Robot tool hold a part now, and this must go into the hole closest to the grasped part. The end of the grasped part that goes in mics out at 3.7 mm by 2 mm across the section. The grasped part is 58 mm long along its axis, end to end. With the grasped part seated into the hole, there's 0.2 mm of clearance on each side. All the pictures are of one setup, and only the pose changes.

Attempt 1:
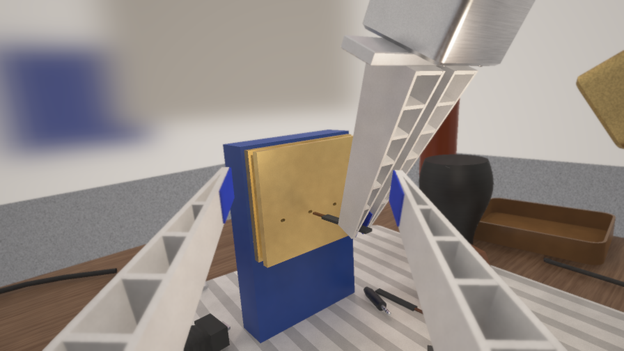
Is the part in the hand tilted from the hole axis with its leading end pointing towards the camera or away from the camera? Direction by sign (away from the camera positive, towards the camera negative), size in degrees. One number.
0
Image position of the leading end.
(314, 213)
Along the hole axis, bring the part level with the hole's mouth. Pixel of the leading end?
(310, 211)
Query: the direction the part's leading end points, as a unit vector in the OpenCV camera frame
[-0.63, -0.13, 0.77]

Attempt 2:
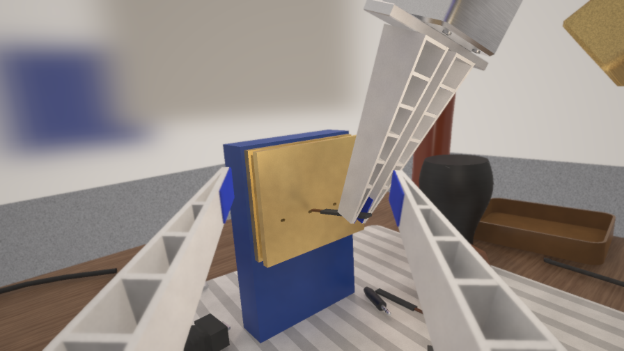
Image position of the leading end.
(312, 209)
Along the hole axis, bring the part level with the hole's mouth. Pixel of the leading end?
(310, 209)
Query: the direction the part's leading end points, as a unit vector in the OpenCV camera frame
[-0.66, 0.00, 0.76]

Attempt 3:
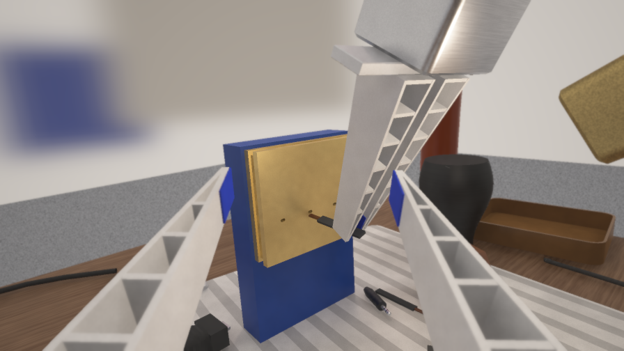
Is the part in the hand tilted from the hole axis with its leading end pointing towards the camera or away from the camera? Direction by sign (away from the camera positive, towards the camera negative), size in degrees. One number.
1
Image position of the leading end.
(310, 215)
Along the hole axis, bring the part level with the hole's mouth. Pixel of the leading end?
(309, 215)
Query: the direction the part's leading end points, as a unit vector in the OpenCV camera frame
[-0.62, -0.15, 0.77]

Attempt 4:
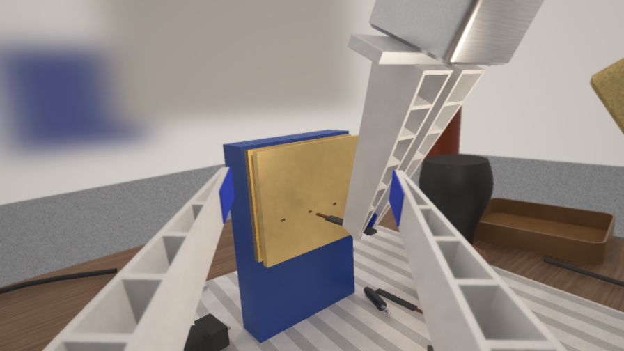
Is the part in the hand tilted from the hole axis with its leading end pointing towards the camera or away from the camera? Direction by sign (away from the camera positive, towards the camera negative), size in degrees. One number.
0
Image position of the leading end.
(317, 214)
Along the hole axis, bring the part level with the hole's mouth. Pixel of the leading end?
(310, 211)
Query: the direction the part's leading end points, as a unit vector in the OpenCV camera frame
[-0.64, -0.13, 0.76]

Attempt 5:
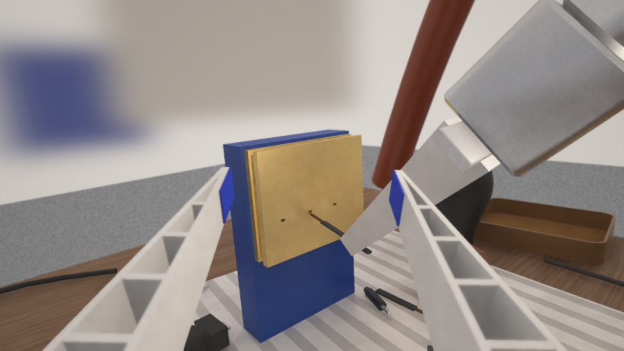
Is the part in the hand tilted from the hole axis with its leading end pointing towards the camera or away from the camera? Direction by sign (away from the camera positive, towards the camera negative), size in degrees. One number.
-17
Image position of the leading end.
(311, 214)
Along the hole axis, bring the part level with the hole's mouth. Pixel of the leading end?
(310, 214)
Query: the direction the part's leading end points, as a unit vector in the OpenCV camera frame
[-0.72, -0.42, 0.55]
